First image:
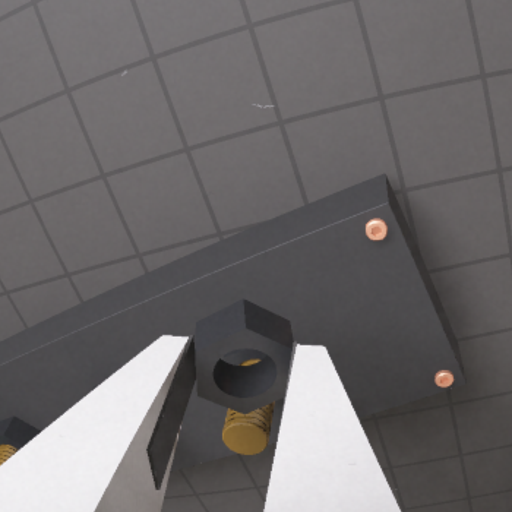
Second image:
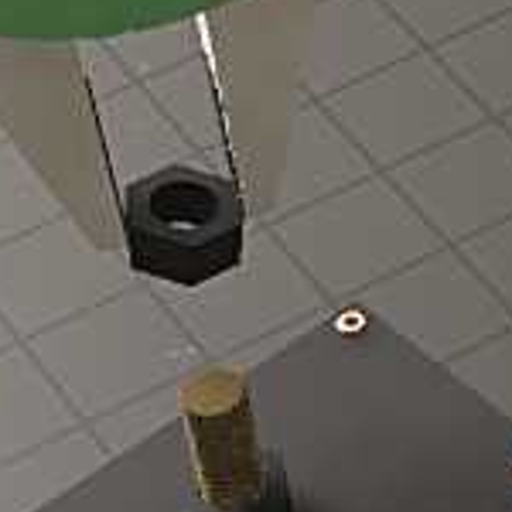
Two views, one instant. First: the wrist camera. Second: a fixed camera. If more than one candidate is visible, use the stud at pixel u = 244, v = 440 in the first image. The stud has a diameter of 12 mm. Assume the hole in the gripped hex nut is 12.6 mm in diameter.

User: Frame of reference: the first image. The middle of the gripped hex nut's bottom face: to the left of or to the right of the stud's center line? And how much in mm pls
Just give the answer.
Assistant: 5.2 mm left
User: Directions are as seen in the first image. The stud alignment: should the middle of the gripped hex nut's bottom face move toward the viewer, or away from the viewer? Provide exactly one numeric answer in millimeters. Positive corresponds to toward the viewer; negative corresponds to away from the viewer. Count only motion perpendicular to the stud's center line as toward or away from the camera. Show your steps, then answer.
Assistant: The first image: leading end at (242, 342), stud at (244, 440)
The second image: leading end at (182, 247), stud at (211, 391)
Let g be the gap along the axis, d the offset away from the first image's camera, and s the offset to the right in the first image
s ≈ -5.2 mm
In the first image it looks -19.8 mm out along the axis: 0.73 g + 0.68 d + 0.02 s = -19.8
In the second image it looks 26.5 mm out along the axis: 0.7 g - 0.7 d - 0.12 s = 26.5
Solving: g = 3.9 mm, d = -33.1 mm
Answer: -33.1
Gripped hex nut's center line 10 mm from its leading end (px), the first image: (245, 373)
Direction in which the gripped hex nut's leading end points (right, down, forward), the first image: [-0.17, -0.56, 0.81]
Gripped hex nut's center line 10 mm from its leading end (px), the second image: (184, 205)
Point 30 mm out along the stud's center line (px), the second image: (183, 269)
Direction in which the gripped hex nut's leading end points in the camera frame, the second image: [-0.18, 0.69, 0.70]
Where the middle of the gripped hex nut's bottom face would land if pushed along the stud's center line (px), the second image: (185, 262)
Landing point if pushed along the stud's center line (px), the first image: (245, 331)
